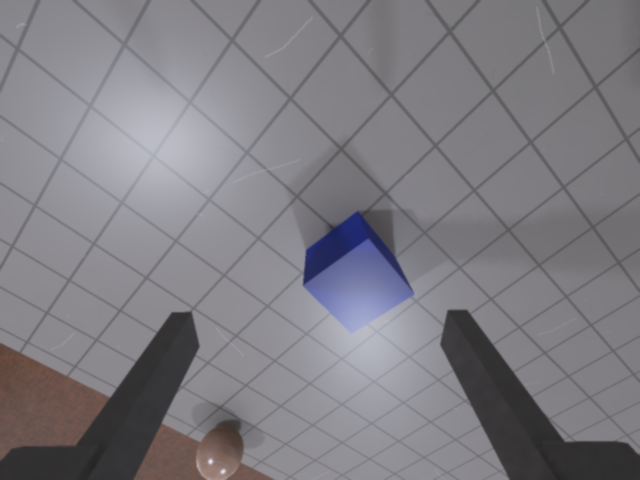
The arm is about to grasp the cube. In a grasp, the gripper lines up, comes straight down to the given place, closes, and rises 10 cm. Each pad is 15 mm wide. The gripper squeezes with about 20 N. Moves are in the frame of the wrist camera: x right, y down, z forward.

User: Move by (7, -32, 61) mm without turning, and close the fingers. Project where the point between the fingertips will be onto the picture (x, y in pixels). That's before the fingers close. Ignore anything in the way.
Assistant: (332, 236)

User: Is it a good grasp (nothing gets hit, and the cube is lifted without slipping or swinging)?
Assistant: No

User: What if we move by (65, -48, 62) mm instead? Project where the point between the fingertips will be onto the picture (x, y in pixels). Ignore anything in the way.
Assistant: (434, 208)

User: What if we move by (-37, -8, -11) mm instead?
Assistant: (199, 308)

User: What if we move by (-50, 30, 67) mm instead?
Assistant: (234, 343)

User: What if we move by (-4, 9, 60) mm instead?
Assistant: (311, 309)

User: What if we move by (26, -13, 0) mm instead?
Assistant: (394, 288)

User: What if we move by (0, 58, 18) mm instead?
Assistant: (319, 453)

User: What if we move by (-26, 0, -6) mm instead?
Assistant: (242, 330)
